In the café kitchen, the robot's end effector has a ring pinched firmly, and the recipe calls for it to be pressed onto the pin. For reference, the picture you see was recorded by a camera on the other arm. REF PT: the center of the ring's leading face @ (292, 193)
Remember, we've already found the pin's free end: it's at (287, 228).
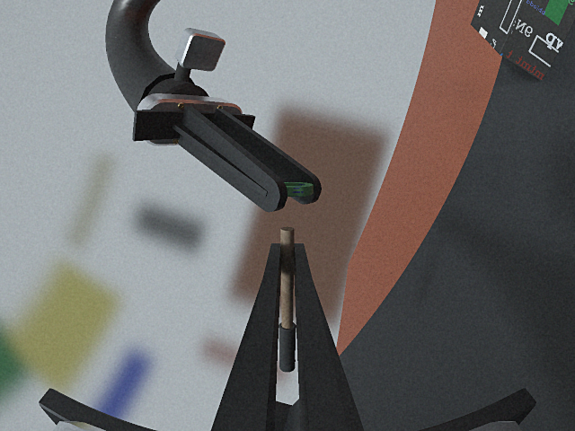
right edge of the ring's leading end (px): (312, 193)
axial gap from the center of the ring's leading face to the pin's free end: 18.5 mm
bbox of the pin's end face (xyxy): [280, 226, 294, 230]
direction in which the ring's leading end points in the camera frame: [0.00, 0.97, 0.24]
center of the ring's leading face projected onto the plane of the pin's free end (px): (292, 229)
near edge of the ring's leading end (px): (292, 196)
